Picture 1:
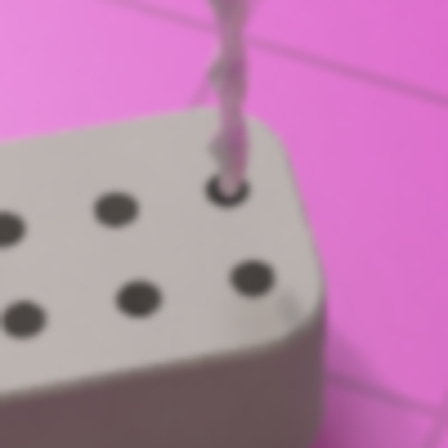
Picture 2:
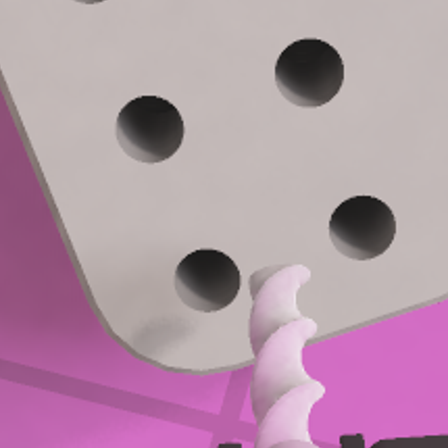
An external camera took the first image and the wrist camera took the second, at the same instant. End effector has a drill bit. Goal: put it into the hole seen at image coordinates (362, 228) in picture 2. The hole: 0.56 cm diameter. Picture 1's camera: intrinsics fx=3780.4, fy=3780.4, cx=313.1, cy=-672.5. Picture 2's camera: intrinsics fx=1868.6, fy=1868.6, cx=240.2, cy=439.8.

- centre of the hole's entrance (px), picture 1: (227, 189)
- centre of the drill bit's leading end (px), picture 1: (229, 180)
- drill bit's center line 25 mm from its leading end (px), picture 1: (227, 33)
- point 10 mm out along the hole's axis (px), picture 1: (227, 133)
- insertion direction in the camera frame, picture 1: [-0.02, 0.80, 0.60]
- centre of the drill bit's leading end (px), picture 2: (279, 277)
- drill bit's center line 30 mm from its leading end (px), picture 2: (289, 423)
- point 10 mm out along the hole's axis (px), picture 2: (370, 265)
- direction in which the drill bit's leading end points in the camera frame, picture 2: [0.00, -0.39, 0.92]
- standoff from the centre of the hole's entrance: 10 mm
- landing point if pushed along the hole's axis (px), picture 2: (276, 239)
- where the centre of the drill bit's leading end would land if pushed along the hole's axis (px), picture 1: (228, 236)

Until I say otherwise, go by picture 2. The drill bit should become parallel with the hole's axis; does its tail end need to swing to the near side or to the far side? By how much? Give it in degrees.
far side, 0.6°
